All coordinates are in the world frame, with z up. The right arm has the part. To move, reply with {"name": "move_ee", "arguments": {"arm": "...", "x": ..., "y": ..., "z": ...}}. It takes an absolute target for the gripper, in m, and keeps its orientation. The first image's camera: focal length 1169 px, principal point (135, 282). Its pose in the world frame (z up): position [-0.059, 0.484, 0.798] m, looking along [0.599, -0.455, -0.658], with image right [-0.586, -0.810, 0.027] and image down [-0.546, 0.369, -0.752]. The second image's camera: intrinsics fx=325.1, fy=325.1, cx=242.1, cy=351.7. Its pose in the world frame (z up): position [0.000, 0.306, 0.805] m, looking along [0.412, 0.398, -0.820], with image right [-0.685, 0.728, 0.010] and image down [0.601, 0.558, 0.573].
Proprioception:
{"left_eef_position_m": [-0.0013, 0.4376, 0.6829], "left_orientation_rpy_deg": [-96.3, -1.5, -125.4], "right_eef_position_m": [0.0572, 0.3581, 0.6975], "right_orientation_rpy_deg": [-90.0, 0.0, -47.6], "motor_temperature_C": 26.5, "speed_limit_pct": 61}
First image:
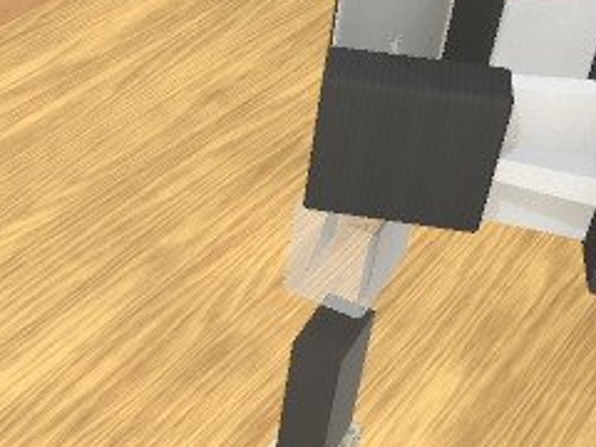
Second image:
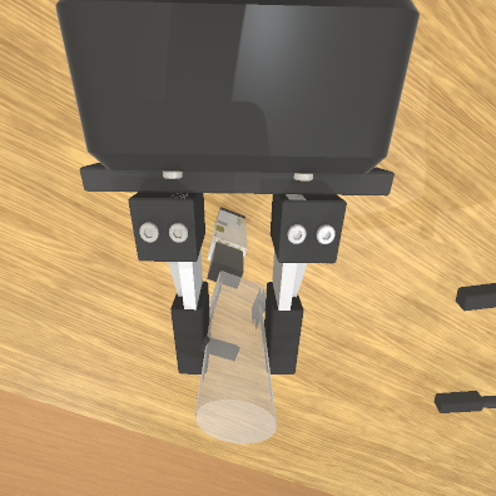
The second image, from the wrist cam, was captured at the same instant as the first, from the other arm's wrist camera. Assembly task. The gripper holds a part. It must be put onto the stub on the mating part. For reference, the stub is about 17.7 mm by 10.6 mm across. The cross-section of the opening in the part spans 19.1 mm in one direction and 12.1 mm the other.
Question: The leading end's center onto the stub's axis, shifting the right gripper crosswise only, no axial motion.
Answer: {"name": "move_ee", "arguments": {"arm": "right", "x": 0.0615, "y": 0.3528, "z": 0.6975}}
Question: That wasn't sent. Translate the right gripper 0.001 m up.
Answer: {"name": "move_ee", "arguments": {"arm": "right", "x": 0.0572, "y": 0.3581, "z": 0.6985}}
